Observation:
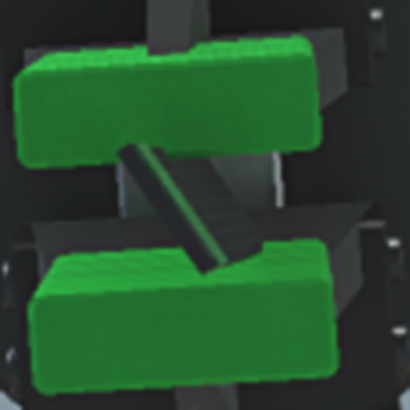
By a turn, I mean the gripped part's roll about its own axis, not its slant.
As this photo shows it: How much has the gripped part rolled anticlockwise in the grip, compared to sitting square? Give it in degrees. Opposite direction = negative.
32.1
